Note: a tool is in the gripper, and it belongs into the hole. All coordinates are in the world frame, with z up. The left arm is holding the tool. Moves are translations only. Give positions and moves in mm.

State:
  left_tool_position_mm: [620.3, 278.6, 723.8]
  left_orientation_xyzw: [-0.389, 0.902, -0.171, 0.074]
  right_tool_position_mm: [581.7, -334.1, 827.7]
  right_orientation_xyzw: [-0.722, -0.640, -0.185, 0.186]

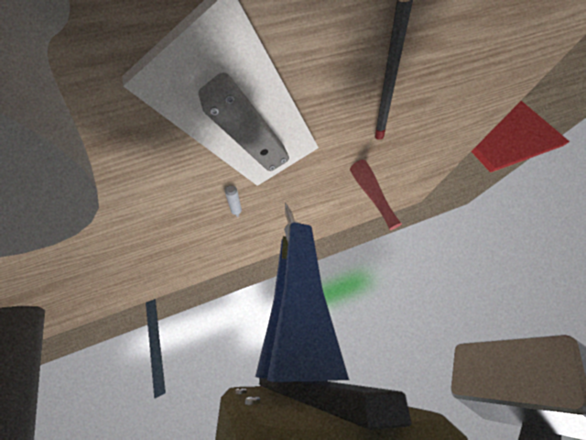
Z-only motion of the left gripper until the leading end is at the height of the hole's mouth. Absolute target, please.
[620.3, 278.6, 681.9]
